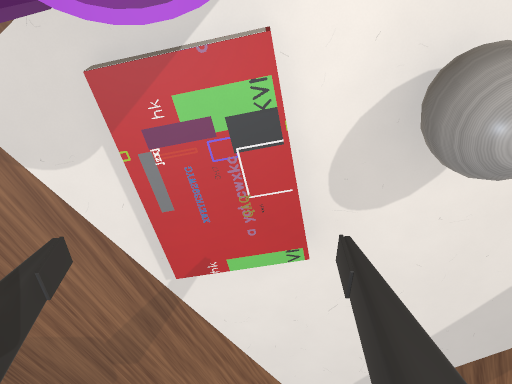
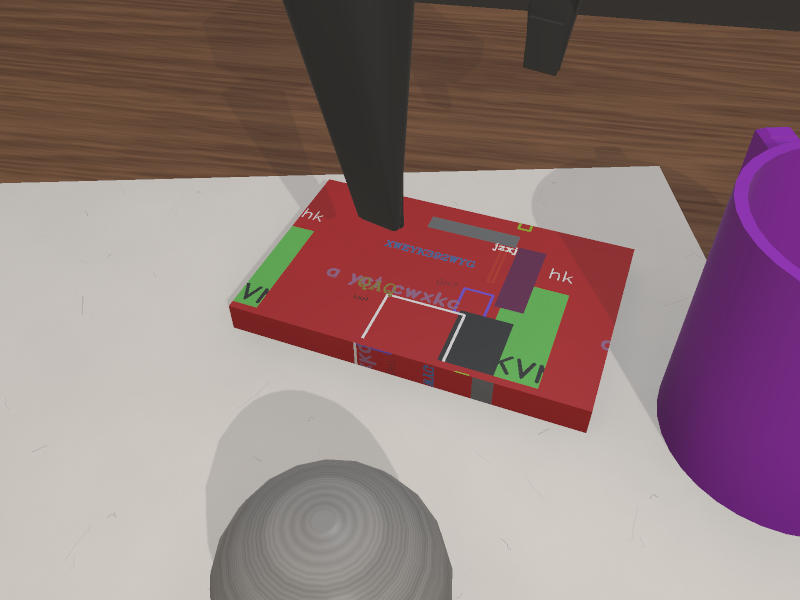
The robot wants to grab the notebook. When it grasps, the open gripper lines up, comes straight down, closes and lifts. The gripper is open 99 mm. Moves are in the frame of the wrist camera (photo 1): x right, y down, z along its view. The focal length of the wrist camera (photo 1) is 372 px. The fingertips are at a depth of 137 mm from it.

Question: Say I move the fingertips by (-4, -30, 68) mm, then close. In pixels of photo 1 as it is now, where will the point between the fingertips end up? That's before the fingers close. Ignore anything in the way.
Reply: (212, 175)

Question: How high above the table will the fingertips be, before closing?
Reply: 6 mm

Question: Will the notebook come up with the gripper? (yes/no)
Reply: yes
